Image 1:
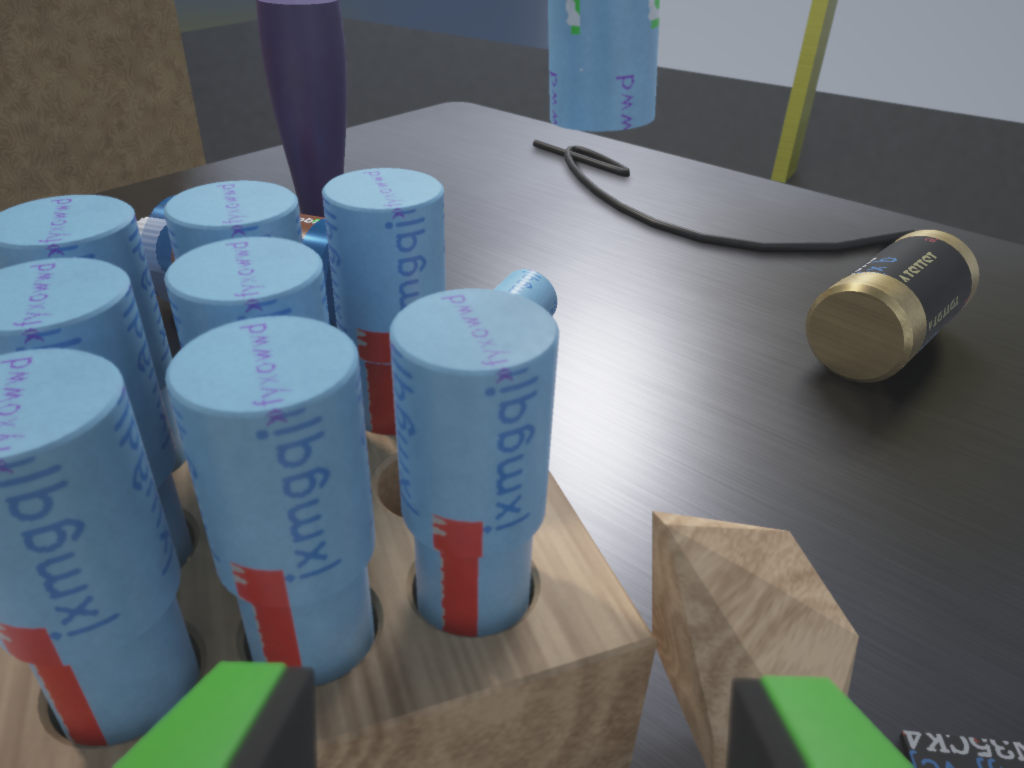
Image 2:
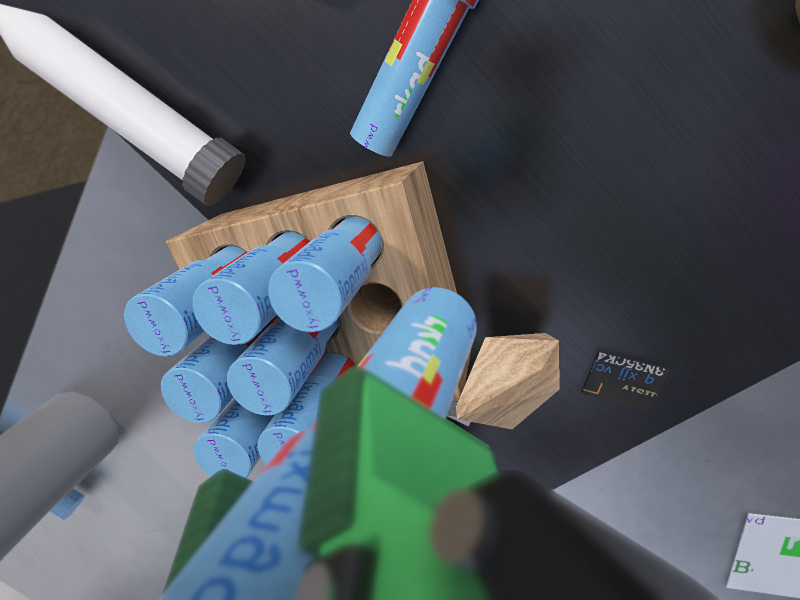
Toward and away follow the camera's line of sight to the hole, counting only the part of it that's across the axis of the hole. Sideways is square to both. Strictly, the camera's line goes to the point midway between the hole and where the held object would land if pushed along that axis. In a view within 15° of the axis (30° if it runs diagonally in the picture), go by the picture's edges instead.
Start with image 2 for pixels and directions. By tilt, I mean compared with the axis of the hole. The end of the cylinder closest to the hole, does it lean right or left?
It leans right.

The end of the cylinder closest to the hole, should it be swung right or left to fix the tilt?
It should be swung left.

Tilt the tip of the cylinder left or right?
Left

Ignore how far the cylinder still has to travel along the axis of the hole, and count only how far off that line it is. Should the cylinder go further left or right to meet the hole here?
left

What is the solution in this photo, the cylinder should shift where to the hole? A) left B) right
A

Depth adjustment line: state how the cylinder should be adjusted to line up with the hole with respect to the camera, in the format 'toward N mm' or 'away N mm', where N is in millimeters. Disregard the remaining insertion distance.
away 39.4 mm

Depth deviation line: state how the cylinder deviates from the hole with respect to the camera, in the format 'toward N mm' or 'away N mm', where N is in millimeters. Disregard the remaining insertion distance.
toward 39.4 mm
